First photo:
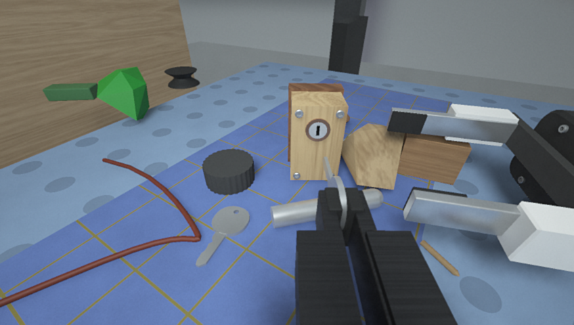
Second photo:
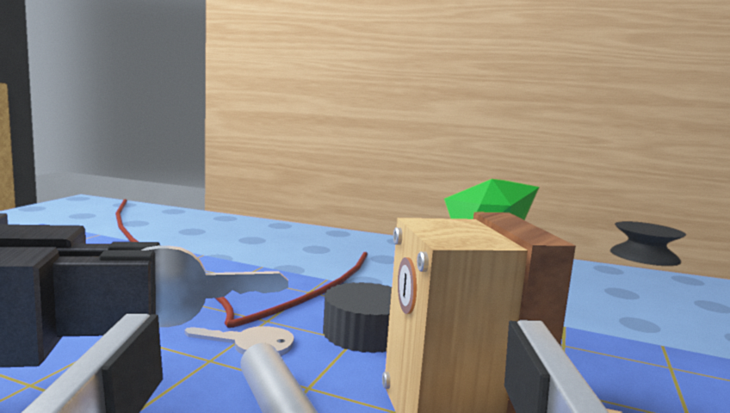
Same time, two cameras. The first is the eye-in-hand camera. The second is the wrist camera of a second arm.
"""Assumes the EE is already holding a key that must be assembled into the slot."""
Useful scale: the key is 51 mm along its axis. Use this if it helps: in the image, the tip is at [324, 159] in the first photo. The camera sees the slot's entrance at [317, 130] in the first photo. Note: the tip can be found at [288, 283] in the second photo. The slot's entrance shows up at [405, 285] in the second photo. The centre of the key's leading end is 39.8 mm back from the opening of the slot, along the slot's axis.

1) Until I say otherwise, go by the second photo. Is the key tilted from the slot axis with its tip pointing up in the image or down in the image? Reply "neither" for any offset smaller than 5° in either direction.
neither

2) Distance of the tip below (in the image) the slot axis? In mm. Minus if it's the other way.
-1

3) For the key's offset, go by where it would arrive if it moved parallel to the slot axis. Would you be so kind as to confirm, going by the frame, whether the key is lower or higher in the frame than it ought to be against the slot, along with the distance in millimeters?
Higher, 1 mm

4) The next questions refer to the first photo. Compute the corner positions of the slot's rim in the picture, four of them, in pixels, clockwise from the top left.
[316, 125], [320, 125], [319, 135], [315, 135]

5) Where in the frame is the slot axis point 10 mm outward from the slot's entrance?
[319, 137]

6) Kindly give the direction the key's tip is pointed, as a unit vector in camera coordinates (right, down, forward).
[-0.06, -0.59, 0.81]

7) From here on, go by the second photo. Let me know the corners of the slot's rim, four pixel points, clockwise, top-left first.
[405, 272], [407, 274], [405, 298], [403, 295]

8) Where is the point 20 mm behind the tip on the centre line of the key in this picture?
[225, 285]

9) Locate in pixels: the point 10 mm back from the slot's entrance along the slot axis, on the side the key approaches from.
[376, 285]

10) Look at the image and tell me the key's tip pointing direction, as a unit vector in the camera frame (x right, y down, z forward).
[0.97, 0.01, 0.24]

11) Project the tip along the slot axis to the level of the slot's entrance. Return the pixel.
[405, 282]

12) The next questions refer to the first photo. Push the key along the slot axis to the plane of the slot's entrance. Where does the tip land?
[318, 129]

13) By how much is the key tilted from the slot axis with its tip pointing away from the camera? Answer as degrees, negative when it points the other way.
-1

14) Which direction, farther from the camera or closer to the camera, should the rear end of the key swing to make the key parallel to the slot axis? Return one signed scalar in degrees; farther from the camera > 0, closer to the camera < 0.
-1

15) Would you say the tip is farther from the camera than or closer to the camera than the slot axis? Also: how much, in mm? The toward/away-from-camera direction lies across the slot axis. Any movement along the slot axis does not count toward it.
1 mm closer

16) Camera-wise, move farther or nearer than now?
Farther
